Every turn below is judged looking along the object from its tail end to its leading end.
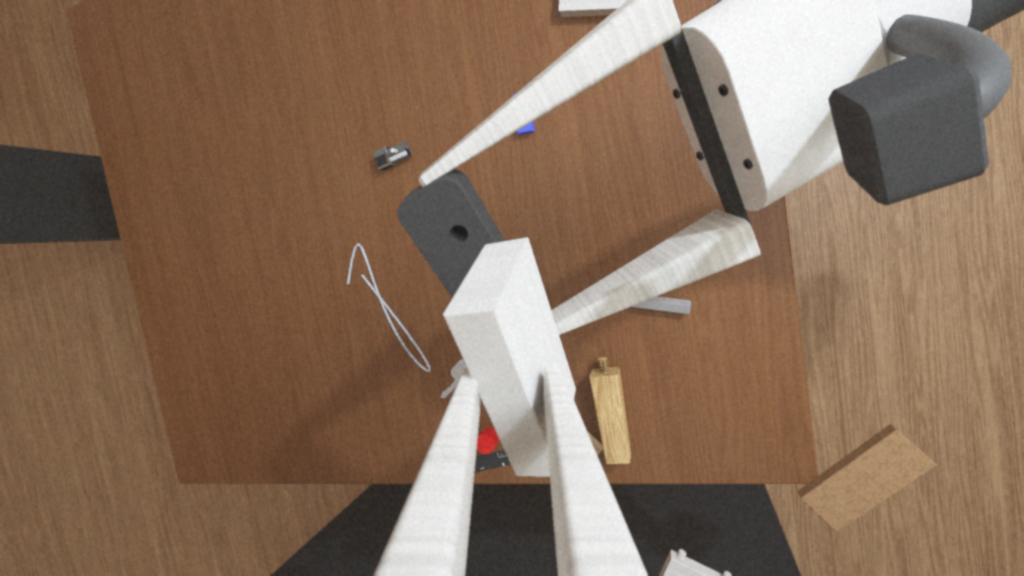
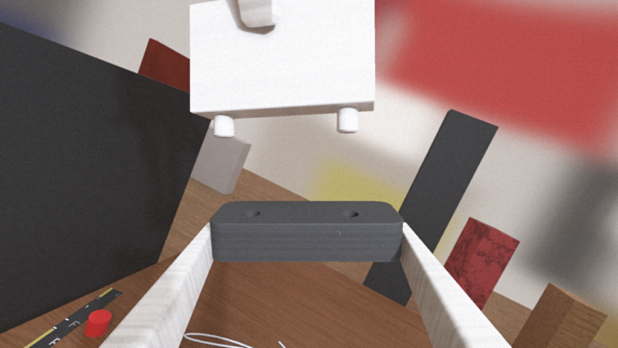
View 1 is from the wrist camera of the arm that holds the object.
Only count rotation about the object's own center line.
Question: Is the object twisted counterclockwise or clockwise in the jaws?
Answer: counterclockwise
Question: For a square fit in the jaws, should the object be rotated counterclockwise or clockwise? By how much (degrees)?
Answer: clockwise, 17°
